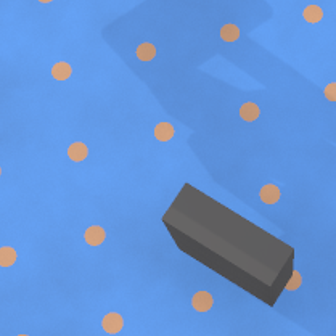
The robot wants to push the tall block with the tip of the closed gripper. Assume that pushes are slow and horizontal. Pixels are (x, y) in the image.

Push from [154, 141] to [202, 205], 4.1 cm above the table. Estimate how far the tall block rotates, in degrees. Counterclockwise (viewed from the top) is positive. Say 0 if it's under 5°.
0
